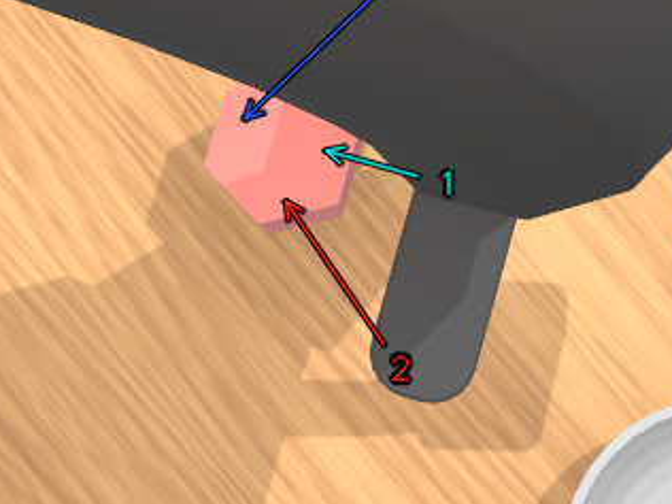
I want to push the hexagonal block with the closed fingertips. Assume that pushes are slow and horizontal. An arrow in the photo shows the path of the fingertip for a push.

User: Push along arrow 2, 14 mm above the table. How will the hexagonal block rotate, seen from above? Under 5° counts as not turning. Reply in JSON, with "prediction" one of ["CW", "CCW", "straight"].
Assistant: {"prediction": "CW"}
